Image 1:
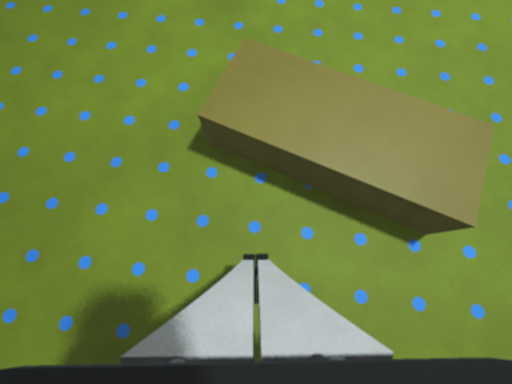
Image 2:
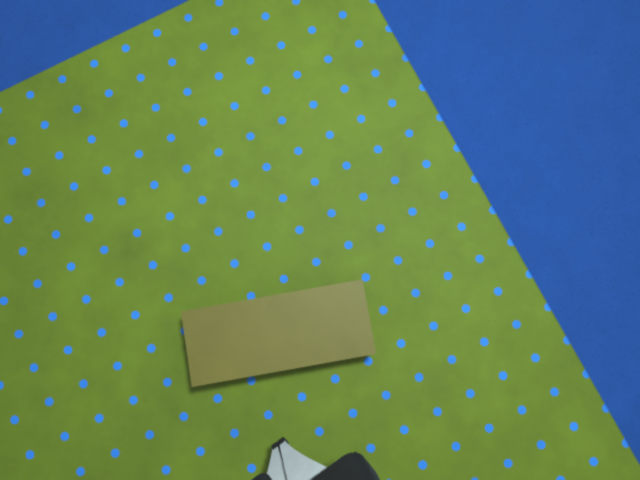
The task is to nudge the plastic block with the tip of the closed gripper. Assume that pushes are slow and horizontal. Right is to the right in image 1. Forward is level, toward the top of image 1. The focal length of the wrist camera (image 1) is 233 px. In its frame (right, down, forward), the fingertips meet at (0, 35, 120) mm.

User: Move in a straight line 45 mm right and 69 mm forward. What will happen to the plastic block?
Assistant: It slides along with almost no turn.

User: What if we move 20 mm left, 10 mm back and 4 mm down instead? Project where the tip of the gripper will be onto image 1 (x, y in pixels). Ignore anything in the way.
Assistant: (216, 281)

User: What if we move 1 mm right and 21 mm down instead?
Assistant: (256, 260)
